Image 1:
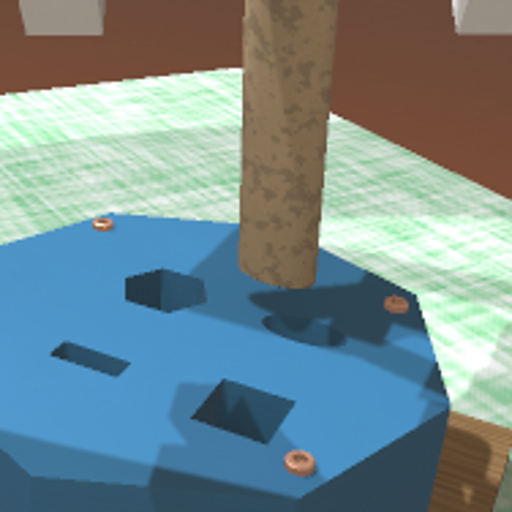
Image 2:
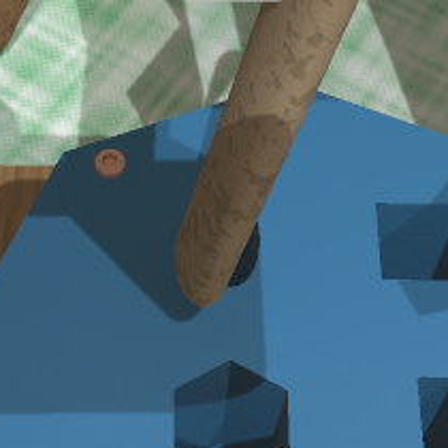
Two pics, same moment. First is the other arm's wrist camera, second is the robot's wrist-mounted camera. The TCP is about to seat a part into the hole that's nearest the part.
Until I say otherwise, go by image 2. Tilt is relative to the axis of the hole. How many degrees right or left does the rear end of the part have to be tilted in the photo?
10° left.
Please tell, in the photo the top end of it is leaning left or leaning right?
right
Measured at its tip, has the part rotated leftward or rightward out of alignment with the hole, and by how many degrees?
Leftward, 10°
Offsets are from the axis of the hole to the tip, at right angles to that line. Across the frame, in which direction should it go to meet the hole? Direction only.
right
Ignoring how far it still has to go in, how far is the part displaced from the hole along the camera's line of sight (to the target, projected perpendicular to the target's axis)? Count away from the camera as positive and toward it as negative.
-9.6 mm
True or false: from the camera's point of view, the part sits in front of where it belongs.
True
